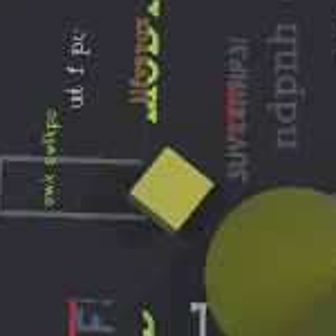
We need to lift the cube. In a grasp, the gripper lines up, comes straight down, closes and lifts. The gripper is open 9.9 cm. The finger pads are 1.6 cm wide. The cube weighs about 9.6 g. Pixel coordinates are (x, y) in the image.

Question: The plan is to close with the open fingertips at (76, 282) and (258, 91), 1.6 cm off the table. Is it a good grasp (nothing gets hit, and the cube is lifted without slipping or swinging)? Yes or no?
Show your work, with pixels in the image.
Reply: Way in: clear.
The fingers overlap it by 0.6 cm from their tips.
Width at the pads: 2.2 cm
Once gripped, the pads press on it head-on.
Weight: about 9.6 g
Center of mass: (169, 191), 0.2 cm horizontally from the middle of where it's gripped
The pads can hold that.
Answer: Yes
